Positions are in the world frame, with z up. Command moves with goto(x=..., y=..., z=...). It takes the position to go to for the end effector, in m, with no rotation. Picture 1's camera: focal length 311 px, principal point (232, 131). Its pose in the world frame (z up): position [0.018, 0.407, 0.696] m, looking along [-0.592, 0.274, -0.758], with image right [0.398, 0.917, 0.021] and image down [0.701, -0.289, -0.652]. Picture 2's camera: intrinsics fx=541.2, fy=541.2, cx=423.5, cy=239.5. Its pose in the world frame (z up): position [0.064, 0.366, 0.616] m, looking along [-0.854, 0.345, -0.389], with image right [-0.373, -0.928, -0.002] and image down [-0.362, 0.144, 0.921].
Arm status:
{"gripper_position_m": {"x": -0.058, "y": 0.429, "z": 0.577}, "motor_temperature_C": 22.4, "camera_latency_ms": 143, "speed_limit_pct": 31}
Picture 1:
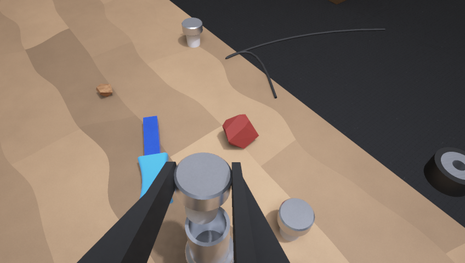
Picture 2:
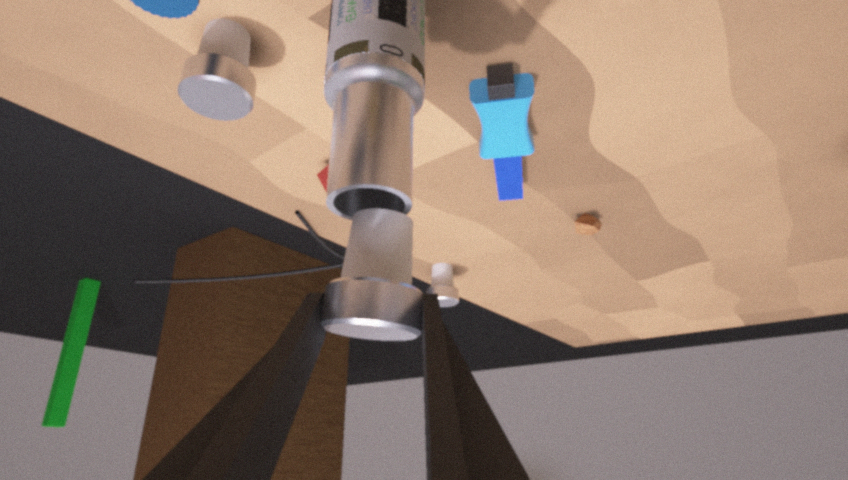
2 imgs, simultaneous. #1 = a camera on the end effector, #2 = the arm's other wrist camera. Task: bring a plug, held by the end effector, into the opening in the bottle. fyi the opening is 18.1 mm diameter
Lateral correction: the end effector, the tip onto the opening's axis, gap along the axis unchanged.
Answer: goto(x=-0.050, y=0.429, z=0.577)
